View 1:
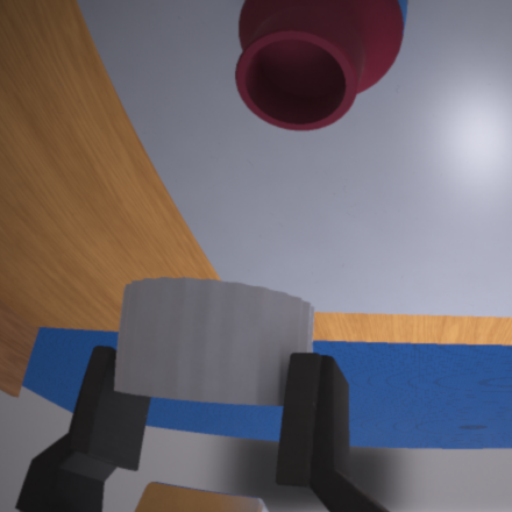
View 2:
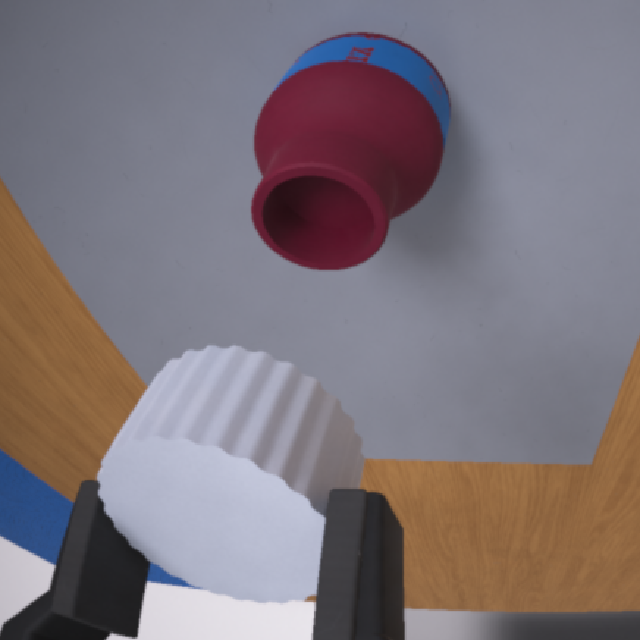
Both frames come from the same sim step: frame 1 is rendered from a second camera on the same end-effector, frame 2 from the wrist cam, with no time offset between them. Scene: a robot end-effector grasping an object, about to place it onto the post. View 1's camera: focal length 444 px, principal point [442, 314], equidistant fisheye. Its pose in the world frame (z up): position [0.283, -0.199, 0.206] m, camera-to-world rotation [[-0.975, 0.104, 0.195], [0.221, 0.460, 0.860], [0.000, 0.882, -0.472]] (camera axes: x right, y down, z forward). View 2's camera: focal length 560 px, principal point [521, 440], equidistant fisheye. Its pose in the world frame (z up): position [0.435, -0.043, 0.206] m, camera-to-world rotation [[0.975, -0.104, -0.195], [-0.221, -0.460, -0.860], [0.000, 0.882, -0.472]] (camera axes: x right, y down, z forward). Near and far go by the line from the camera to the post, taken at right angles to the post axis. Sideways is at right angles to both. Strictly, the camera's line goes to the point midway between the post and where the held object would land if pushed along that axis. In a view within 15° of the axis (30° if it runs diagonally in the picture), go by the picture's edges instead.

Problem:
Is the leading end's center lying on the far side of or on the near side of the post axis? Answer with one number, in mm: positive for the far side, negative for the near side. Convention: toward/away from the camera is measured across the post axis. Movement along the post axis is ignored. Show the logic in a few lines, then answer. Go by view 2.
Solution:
View 2: leading end at [251, 442], post at [317, 222]
View 1: leading end at [219, 302], post at [294, 84]
Let g be the gap along the axis, d the offset away from view 2's camera, and s the offset to the right in view 2
s ≈ 0.2 mm
In view 2 it looks 47.7 mm out along the axis: 0.68 g + 0.73 d = 47.7
In view 1 it looks 56.3 mm out along the axis: 0.58 g - 0.81 d + 0.03 s = 56.3
Solving: g = 81.8 mm, d = -10.9 mm
=> -10.9
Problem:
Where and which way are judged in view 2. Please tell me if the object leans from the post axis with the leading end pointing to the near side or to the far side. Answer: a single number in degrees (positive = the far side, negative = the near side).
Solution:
16
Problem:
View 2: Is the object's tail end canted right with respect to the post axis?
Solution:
no
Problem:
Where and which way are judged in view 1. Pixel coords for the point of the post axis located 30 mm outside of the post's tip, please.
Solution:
[272, 137]
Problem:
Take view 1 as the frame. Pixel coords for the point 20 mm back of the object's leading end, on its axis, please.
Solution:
[212, 381]
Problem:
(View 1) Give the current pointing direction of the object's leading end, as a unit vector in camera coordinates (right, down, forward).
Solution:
[0.02, -0.98, 0.18]
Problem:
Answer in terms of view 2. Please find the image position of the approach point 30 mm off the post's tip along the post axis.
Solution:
[293, 292]
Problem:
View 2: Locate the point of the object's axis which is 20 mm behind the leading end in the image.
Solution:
[221, 516]
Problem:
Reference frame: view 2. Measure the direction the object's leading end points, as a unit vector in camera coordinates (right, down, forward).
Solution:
[-0.02, -0.70, 0.72]
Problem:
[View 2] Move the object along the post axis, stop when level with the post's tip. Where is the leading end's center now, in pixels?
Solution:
[327, 198]
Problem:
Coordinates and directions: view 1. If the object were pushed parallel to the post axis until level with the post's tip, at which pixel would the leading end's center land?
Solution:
[285, 106]
